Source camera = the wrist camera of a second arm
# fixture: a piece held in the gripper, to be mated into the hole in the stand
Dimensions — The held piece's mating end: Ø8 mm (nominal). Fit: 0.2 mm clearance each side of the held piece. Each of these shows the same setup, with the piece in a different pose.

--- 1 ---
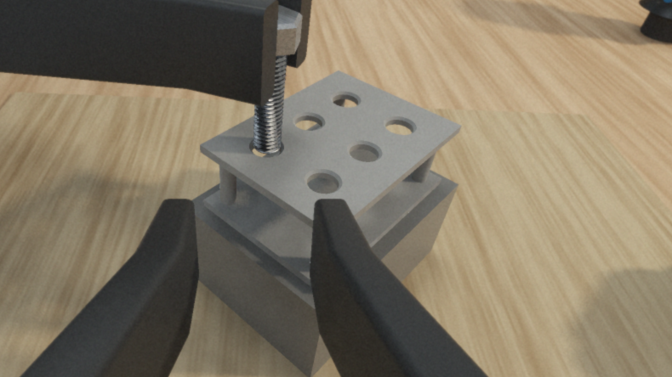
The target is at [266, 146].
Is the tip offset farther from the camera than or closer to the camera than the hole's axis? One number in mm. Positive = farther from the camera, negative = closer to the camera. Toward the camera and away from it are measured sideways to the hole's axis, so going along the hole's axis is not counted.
0.0

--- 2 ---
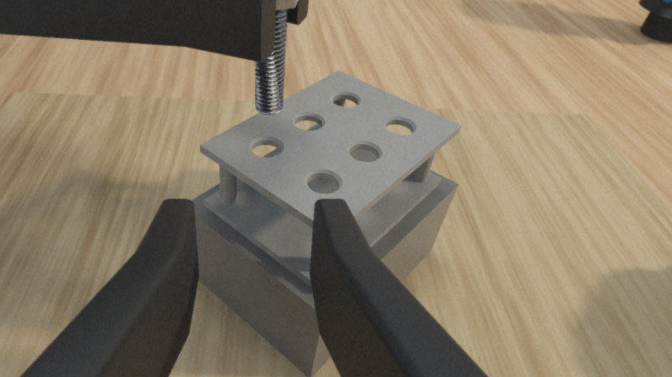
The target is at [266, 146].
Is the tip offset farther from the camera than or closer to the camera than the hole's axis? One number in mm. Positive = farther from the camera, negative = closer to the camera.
5.8

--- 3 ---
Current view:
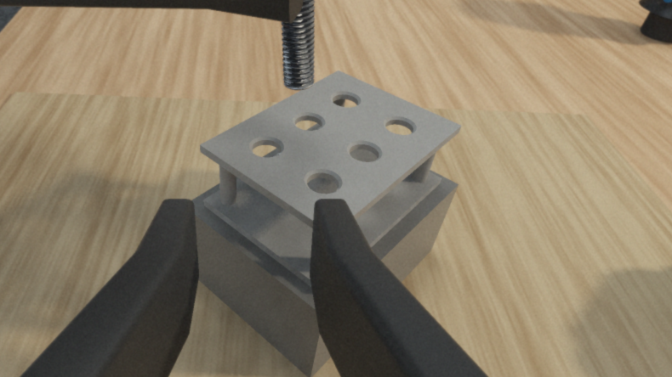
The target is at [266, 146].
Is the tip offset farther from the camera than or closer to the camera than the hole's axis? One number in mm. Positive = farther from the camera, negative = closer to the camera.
-0.4

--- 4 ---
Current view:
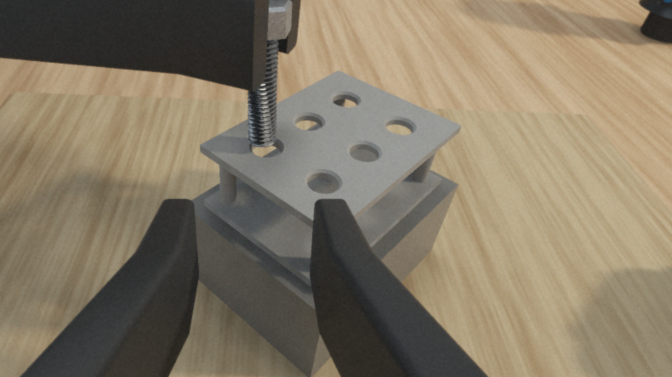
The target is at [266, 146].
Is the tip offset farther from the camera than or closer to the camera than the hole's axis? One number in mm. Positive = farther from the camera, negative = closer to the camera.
-0.3

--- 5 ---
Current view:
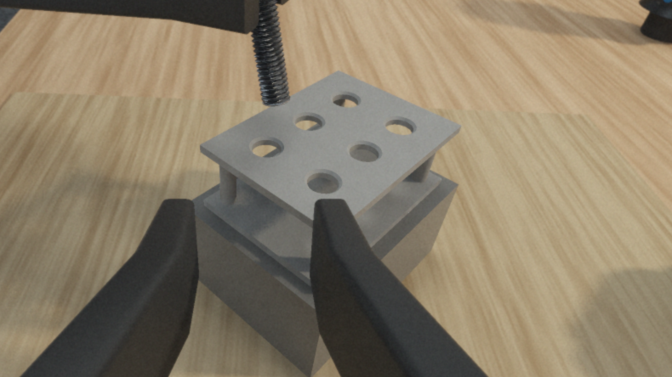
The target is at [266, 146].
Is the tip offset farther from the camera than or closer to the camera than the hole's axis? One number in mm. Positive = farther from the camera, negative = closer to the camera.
3.3

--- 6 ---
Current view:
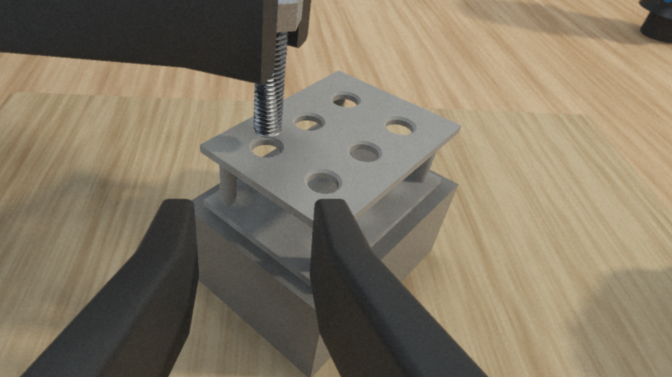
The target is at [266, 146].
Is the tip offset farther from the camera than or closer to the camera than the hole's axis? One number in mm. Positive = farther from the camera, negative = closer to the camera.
0.0

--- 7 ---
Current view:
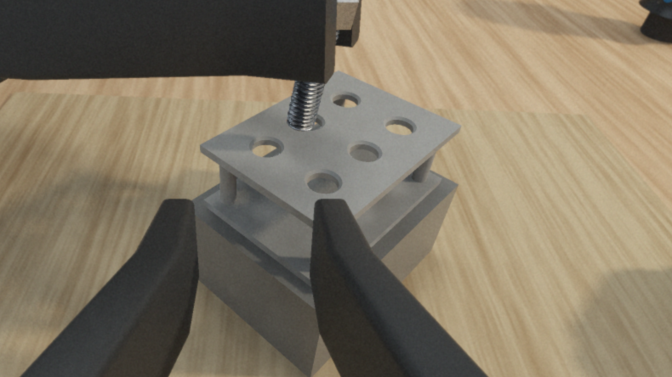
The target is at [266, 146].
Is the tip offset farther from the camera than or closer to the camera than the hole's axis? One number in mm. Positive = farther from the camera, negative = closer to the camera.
1.2

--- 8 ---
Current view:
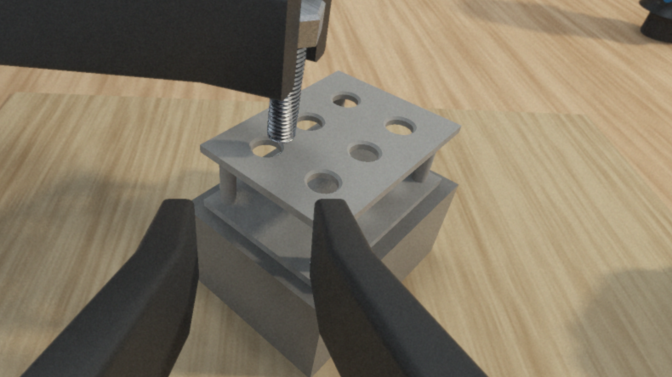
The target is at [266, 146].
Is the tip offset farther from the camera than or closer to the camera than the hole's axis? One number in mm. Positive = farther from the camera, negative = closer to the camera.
-1.8
